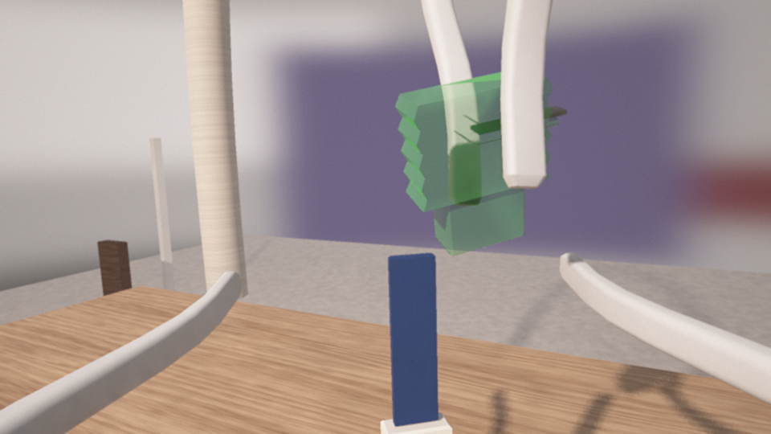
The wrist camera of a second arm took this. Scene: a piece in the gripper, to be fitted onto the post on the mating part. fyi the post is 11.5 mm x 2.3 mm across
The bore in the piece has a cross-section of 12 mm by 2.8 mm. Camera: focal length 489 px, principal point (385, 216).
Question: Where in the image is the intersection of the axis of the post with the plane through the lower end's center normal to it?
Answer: (411, 240)
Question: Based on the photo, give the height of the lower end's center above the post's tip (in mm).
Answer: 3 mm
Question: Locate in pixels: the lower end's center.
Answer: (479, 236)
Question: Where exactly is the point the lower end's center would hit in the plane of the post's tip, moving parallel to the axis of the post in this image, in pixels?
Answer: (479, 249)
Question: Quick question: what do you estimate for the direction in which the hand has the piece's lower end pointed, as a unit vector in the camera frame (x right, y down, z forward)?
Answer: [0.13, 0.87, 0.48]
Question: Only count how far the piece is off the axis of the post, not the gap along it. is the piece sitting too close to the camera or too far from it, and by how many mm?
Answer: too far from the camera, 5 mm
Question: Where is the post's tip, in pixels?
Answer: (411, 254)
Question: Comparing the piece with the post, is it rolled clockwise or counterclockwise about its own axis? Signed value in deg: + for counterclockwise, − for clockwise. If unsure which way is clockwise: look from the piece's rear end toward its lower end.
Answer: 3.2
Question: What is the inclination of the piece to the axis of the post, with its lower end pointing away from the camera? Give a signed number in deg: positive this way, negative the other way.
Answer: 21.5
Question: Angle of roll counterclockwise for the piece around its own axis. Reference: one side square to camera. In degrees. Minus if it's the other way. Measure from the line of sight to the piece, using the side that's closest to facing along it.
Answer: 25.0
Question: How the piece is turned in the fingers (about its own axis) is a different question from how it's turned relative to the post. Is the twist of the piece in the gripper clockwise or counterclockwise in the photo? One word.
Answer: clockwise
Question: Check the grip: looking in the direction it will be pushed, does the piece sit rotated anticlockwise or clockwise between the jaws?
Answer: It sits rotated clockwise between the jaws.
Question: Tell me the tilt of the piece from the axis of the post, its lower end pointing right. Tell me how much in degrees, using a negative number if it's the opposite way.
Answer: 3.5
